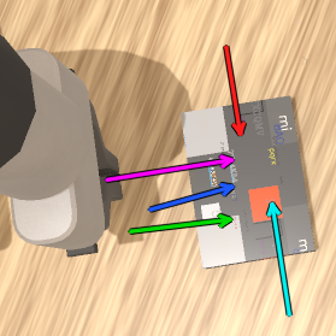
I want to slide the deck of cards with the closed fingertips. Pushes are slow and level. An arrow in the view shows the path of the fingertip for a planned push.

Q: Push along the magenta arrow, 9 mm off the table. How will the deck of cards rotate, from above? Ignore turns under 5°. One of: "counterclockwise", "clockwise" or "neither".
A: clockwise
